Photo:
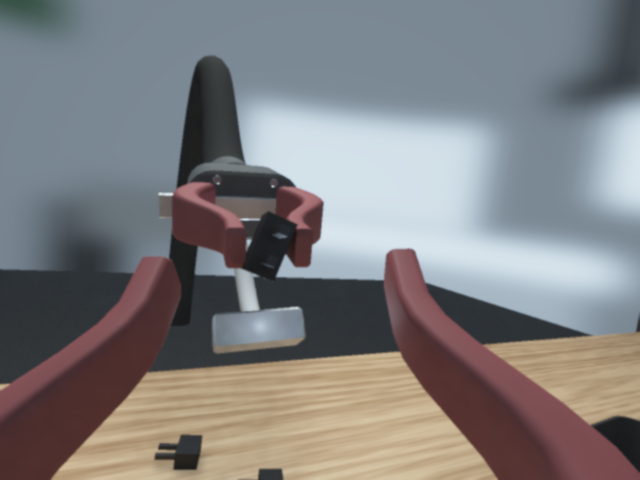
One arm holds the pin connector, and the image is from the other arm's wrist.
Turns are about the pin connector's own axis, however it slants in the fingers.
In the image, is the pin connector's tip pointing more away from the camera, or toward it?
toward
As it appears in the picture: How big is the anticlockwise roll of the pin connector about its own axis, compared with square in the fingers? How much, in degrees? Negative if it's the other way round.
-23
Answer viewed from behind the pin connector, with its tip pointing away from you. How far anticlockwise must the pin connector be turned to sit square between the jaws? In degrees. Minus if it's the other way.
-23
